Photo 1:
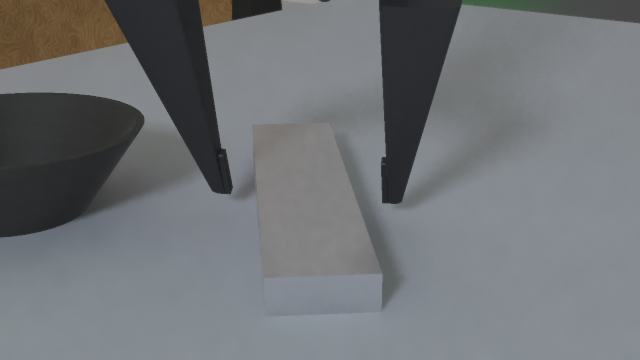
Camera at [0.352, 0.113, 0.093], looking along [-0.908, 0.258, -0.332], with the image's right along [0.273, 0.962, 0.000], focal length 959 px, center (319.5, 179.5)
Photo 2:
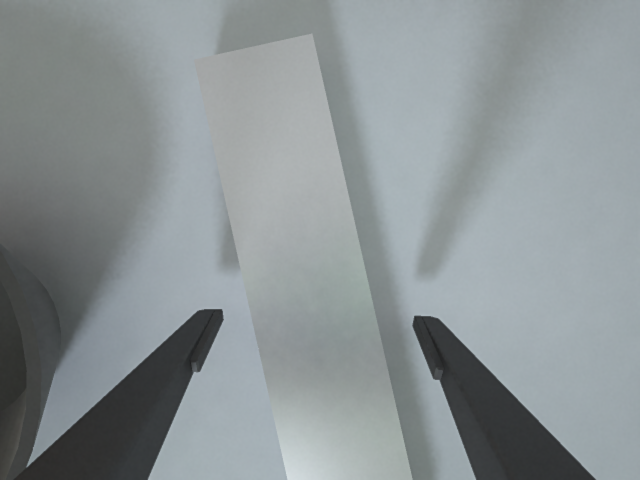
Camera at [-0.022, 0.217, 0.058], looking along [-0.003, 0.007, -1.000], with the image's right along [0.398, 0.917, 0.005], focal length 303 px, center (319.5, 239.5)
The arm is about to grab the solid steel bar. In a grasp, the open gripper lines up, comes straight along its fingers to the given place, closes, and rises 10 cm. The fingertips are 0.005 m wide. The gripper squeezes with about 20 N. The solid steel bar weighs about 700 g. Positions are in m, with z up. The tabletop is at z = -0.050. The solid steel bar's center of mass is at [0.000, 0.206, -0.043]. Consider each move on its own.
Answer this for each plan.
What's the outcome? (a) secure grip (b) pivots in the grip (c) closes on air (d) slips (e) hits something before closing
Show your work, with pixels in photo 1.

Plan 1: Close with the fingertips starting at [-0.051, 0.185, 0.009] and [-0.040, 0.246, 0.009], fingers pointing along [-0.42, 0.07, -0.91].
Open fingertips: [225, 50] and [367, 47]
Their height above the table: 0.059 m
Way in: clear.
Between the pads: nothing. They close 0.049 m short of it.
Answer: c

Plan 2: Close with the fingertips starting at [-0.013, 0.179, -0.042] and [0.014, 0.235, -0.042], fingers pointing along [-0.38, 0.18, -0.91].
Open fingertips: [232, 191] and [382, 200]
Their height above the table: 0.008 m
Way in: clear.
The fingers overlap it by 0.007 m from their tips.
Width at the pads: 0.040 m
Once gripped, the pads press on it about 15° from head-on.
Weight: about 700 g
Center of mass: [303, 199]
The pads can hold that.
Answer: a
